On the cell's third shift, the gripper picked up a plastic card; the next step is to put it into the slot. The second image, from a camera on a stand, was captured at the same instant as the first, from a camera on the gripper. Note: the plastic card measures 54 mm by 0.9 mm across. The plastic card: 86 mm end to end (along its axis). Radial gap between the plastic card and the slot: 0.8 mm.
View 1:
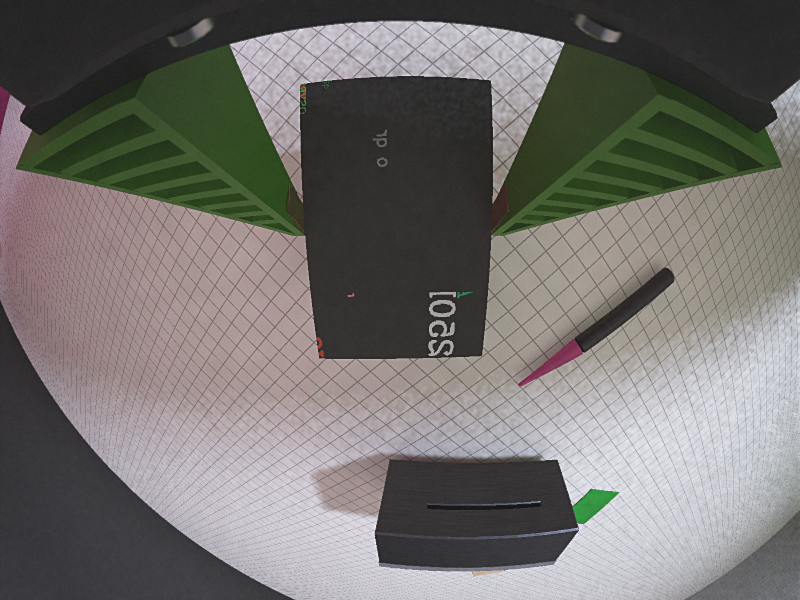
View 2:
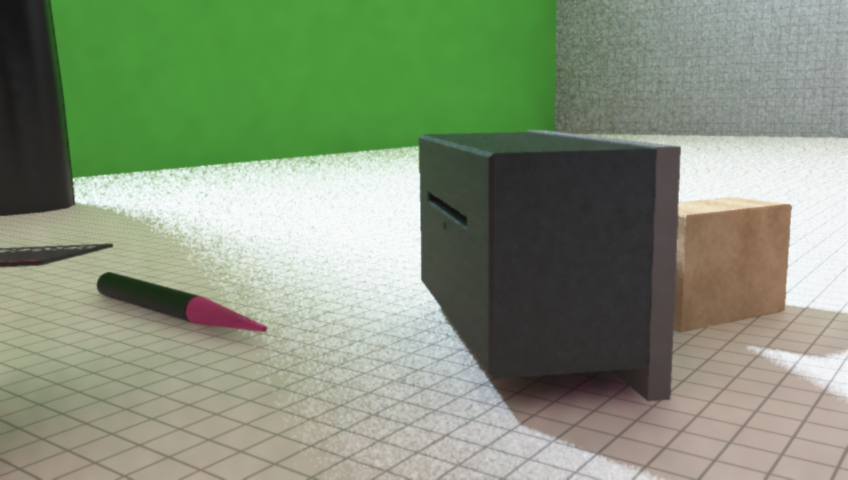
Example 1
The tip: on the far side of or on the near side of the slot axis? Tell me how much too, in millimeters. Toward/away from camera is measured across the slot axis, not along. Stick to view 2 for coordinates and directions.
near side, 39 mm
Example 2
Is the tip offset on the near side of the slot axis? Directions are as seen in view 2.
yes
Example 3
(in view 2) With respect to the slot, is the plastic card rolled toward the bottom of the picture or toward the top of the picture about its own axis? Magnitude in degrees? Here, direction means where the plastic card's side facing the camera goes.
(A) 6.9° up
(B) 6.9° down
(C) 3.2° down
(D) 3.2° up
A
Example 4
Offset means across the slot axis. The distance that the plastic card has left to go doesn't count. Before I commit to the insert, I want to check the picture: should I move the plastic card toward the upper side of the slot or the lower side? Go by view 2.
Move it toward the upper side in the picture.
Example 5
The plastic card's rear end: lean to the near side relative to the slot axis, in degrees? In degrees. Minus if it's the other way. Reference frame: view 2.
0.0
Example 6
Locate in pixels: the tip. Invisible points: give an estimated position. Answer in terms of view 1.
(400,358)
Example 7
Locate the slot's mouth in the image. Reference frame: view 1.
(485,506)
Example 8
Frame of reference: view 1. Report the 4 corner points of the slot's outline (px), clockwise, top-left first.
(427,504), (540,501), (541,505), (427,508)
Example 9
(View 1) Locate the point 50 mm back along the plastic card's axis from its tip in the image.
(397,199)
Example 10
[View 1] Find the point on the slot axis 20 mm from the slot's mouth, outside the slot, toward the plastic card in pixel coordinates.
(492,482)
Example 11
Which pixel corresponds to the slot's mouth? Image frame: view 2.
(444,208)
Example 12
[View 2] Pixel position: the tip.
(83,252)
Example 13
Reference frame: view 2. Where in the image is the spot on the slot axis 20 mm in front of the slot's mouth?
(370,211)
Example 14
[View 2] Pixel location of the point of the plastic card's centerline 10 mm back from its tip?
(31,254)
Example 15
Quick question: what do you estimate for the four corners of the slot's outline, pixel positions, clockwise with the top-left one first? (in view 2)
(427,192), (466,218), (466,228), (427,200)
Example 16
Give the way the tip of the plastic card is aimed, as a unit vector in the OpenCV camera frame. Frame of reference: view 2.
[0.99, -0.04, 0.16]
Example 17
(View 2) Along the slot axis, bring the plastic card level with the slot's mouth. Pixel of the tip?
(477,235)
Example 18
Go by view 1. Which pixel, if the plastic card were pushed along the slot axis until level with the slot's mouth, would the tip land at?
(403,503)
